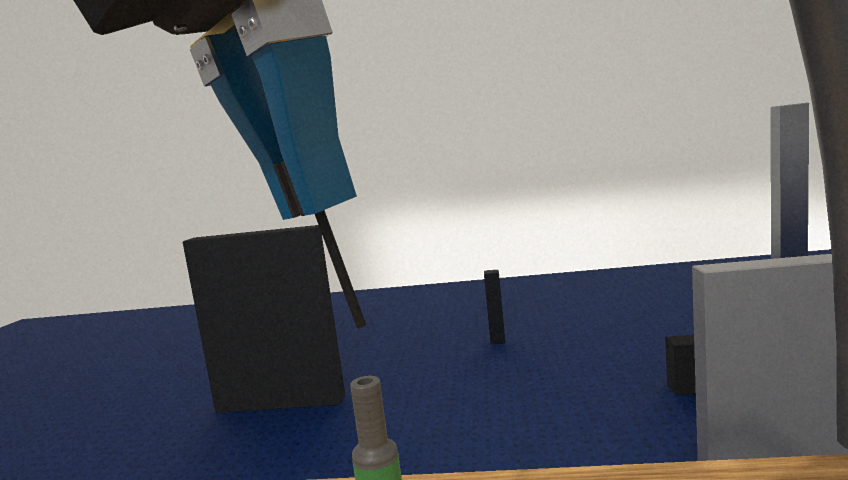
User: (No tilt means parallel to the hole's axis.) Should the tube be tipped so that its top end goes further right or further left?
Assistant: right
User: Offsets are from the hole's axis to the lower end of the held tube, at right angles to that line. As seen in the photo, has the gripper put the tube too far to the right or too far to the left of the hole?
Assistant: It has put it too far to the right.
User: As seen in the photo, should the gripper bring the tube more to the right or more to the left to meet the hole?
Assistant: It should bring it more to the left.
